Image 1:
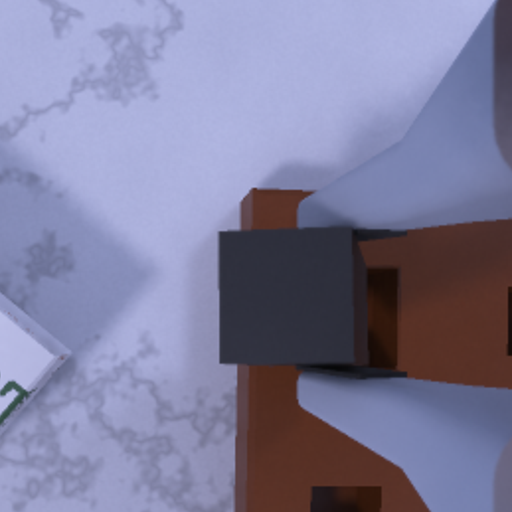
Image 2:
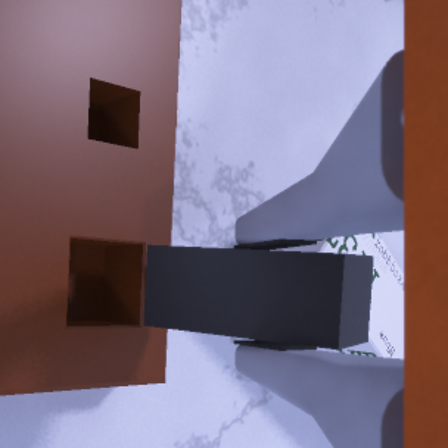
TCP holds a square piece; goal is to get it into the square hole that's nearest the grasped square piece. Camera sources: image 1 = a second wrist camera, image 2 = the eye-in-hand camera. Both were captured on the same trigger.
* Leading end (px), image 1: [317, 316]
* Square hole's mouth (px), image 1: [348, 317]
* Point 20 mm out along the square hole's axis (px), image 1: [380, 314]
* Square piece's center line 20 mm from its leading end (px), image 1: [304, 307]
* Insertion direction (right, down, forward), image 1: [-0.14, 0.04, 0.99]
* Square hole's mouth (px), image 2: [107, 283]
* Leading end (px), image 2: [168, 284]
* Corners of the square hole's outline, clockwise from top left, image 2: [71, 237], [144, 244], [140, 325], [68, 326]
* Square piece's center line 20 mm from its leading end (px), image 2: [252, 291]
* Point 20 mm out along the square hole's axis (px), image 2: [163, 286]
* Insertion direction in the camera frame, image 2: [-0.64, -0.04, 0.76]
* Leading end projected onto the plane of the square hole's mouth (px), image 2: [138, 283]
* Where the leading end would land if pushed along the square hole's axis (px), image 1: [304, 317]
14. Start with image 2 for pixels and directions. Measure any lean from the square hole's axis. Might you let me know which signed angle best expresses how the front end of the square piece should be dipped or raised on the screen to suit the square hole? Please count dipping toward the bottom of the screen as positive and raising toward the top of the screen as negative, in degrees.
+1.9°
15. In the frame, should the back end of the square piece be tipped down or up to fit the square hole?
up
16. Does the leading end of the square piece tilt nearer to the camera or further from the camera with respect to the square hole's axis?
Nearer
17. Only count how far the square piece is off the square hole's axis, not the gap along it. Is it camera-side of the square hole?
No.
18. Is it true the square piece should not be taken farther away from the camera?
Yes
